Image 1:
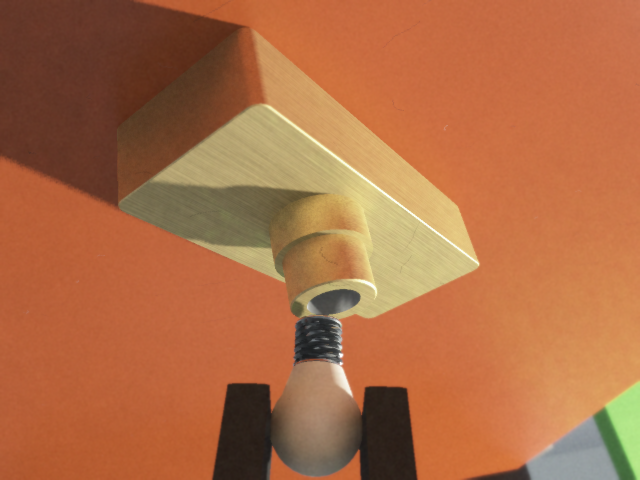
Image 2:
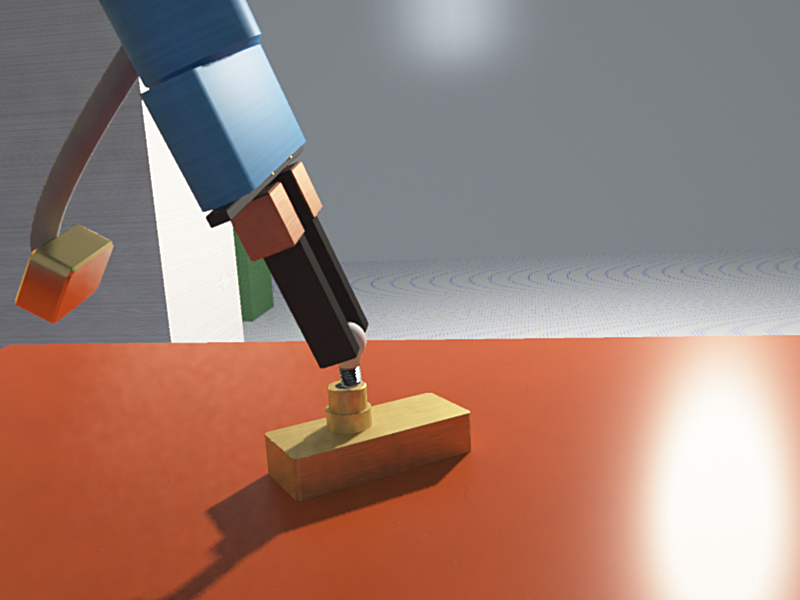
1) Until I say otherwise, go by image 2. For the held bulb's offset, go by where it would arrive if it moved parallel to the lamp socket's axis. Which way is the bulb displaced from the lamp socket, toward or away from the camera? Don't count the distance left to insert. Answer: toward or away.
toward
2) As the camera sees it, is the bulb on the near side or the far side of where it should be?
the near side
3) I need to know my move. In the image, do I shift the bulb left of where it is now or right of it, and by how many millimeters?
Left of it, 3 mm
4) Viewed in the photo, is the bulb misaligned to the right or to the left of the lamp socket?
Right
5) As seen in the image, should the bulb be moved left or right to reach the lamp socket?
Left
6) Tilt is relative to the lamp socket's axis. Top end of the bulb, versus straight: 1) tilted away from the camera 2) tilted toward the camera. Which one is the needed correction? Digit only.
1
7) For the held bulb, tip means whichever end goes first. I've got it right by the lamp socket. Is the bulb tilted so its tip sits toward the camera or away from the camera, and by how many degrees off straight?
Tip away from the camera, 11°
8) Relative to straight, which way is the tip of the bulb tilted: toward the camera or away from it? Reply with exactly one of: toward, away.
away
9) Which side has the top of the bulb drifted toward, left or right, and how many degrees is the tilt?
Left, 2°
